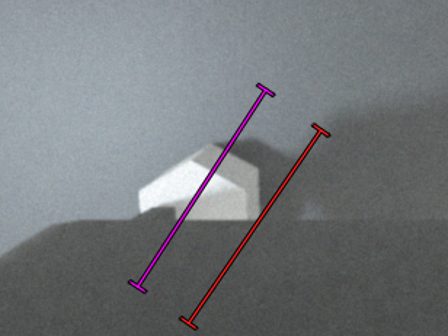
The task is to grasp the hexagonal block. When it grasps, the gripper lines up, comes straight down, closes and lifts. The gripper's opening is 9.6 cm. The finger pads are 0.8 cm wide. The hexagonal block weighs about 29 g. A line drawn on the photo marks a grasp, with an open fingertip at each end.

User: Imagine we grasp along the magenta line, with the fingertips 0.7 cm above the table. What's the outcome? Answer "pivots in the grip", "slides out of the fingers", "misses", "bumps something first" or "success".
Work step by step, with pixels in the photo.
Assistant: Open fingertips: [137, 286] and [265, 90]
Way in: clear.
The fingers overlap it by 2.1 cm from their tips.
Width at the pads: 3.6 cm
Once gripped, the pads press on it about 5° from head-on.
Weight: about 29 g
Center of mass: [205, 206], 0.5 cm horizontally from the middle of where it's gripped
The pads can hold that.
Answer: success
